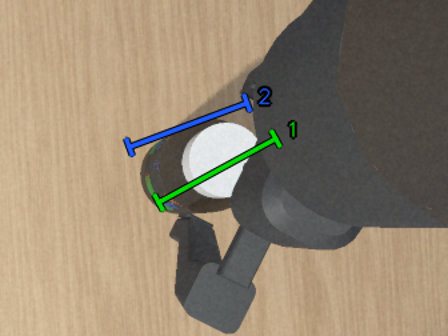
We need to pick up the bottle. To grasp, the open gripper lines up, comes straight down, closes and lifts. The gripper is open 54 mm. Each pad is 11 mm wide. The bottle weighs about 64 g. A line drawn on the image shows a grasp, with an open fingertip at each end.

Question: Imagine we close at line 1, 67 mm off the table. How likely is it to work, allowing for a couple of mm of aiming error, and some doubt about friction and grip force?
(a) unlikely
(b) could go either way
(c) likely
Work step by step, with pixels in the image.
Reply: Open fingertips: (158, 202) and (275, 138)
Way in: clear.
The fingers overlap it by 22 mm from their tips.
Width at the pads: 32 mm
Once gripped, the pads press on it about 25° from head-on.
Weight: about 64 g
Center of mass: (197, 169), 3 mm horizontally from the middle of where it's gripped
The pads can hold that.
Answer: c
